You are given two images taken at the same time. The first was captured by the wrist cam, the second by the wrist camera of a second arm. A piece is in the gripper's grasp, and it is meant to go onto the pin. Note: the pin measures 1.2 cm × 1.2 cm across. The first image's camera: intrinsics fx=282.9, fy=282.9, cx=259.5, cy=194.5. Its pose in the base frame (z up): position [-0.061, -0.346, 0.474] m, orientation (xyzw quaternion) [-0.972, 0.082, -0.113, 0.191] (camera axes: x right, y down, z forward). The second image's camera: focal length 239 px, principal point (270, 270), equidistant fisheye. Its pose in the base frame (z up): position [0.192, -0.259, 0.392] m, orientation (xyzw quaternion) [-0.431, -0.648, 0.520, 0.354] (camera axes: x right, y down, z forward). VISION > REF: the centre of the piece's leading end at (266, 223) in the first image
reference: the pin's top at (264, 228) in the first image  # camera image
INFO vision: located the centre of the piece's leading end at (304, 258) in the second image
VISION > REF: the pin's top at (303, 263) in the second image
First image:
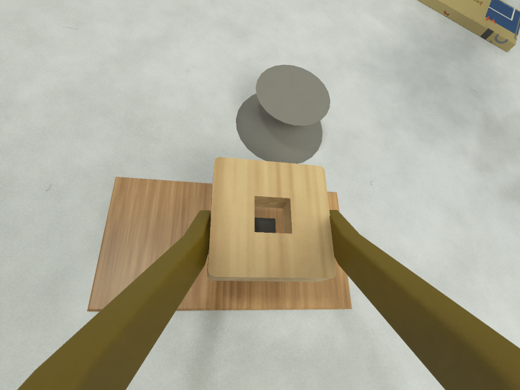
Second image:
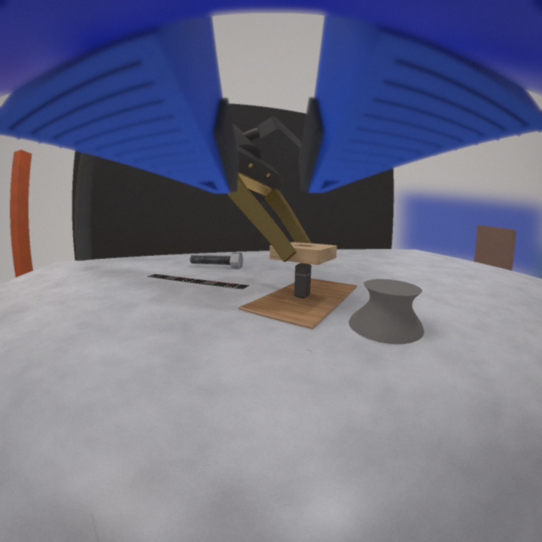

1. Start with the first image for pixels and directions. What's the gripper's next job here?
It's lined up and straight, so guide it straight on.
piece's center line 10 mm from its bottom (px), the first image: (271, 216)
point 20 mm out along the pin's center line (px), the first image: (274, 214)
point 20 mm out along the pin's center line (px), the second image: (304, 243)
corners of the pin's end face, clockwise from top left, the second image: (297, 263), (301, 262), (308, 263), (305, 264)
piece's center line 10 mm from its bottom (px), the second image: (304, 248)
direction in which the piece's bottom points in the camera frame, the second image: [-0.01, 0.98, 0.21]
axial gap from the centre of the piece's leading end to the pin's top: 5.3 mm
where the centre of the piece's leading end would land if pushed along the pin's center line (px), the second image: (304, 263)
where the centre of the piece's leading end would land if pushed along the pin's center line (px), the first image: (264, 227)
